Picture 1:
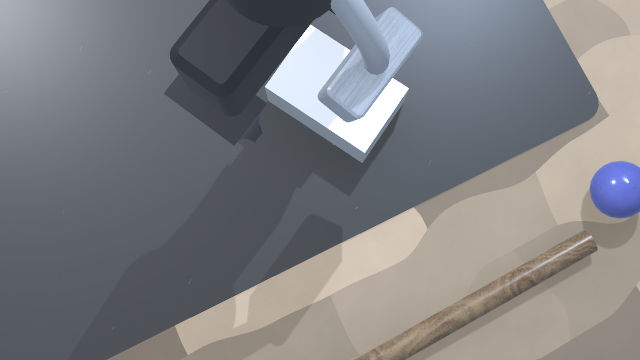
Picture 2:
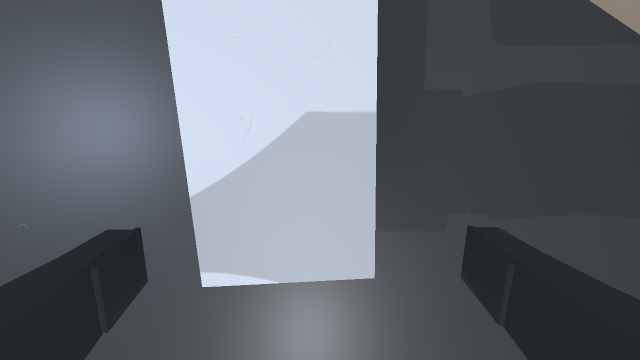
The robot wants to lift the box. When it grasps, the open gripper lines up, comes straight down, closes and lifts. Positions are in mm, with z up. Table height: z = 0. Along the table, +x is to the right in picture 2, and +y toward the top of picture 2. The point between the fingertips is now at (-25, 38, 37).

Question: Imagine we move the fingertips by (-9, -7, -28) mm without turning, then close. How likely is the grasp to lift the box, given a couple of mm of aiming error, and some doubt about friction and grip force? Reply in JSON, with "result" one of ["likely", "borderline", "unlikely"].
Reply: {"result": "likely"}

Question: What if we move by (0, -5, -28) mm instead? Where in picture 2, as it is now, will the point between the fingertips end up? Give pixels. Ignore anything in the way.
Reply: (306, 230)

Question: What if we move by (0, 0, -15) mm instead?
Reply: (306, 232)

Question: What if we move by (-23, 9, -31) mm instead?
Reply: (242, 192)

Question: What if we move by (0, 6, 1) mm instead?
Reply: (307, 234)
